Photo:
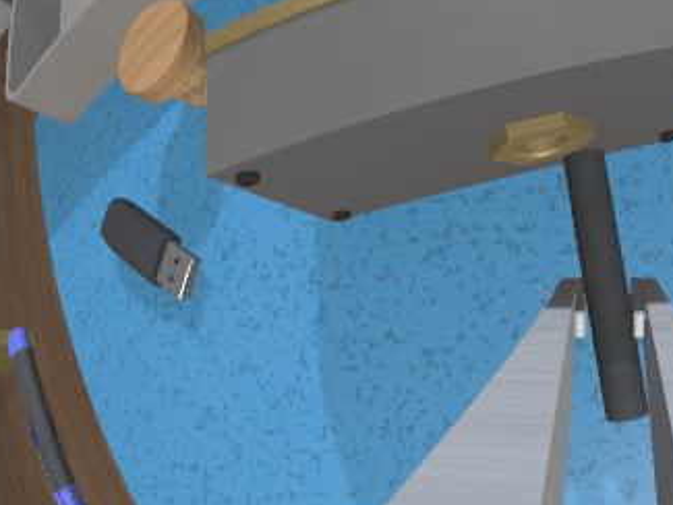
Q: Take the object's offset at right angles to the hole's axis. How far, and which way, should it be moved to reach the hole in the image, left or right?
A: 7 mm left
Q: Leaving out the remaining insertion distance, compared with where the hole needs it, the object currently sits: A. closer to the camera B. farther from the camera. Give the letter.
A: B
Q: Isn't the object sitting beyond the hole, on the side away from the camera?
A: Yes
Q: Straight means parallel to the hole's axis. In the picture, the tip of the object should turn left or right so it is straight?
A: left
